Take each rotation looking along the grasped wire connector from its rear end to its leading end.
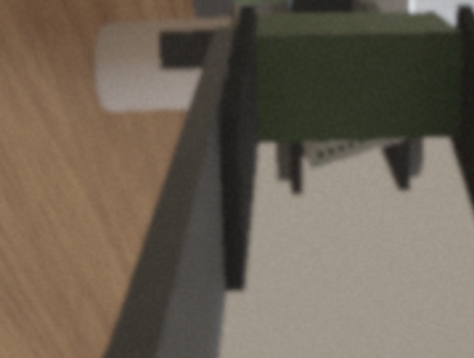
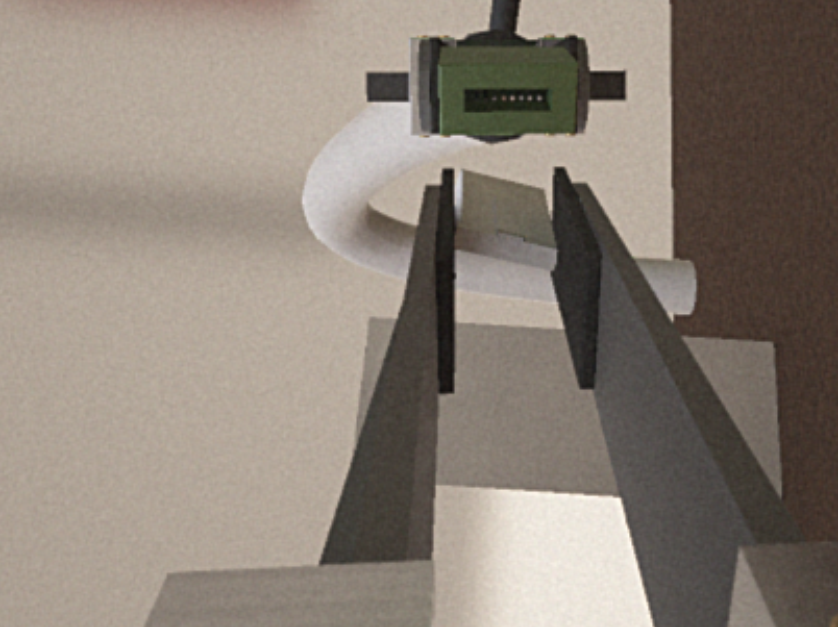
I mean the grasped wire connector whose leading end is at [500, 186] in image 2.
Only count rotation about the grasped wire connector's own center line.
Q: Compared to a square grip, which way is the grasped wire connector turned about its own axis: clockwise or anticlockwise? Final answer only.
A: Clockwise

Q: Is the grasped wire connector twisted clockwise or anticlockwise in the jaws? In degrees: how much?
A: Clockwise, 16°
